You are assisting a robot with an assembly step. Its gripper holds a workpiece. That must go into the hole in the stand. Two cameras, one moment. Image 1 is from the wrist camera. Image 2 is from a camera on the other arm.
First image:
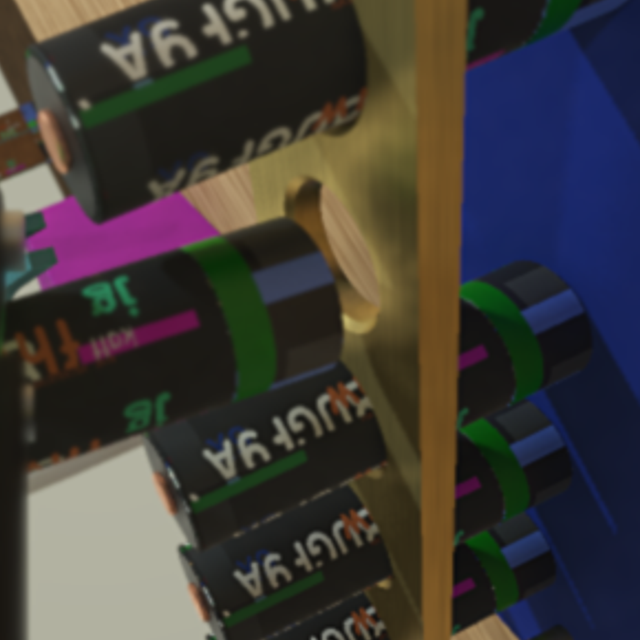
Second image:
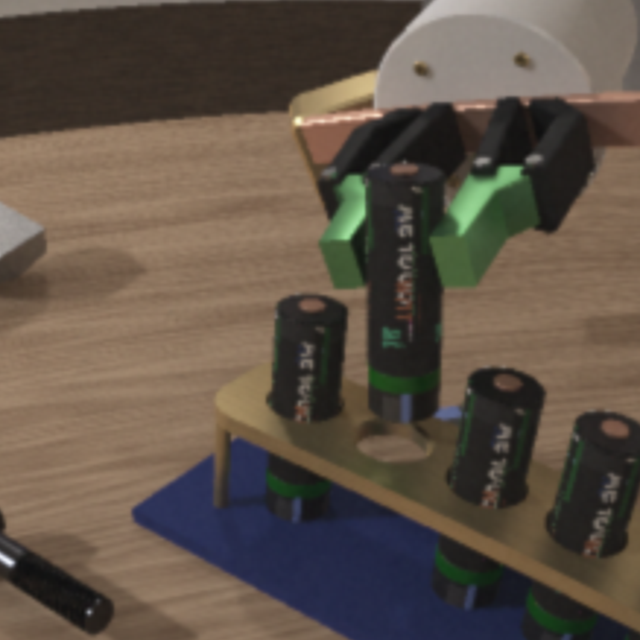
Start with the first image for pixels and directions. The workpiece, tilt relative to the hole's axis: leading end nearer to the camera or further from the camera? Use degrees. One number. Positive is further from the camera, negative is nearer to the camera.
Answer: 4

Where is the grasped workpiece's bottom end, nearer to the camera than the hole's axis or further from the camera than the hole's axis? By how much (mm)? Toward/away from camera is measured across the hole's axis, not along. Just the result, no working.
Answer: 5.9 mm nearer

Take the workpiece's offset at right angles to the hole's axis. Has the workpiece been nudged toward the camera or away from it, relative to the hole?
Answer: Toward it

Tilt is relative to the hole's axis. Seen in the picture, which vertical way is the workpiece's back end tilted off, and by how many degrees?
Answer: Up, 5°

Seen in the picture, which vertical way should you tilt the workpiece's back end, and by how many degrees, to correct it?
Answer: Down, 5°
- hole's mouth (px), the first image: (328,255)
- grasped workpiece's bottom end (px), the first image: (302,293)
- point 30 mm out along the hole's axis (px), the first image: (133,341)
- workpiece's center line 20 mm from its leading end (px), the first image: (161,339)
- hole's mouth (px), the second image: (393,439)
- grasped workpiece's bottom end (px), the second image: (403,405)
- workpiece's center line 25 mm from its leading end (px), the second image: (404,327)
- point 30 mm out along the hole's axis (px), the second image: (405,348)
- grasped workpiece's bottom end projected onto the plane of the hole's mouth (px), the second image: (400,428)
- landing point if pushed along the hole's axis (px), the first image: (355,269)

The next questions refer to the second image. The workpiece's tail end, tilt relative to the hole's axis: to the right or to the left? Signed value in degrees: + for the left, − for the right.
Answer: 6

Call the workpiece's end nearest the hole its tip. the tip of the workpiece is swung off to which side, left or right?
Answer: right
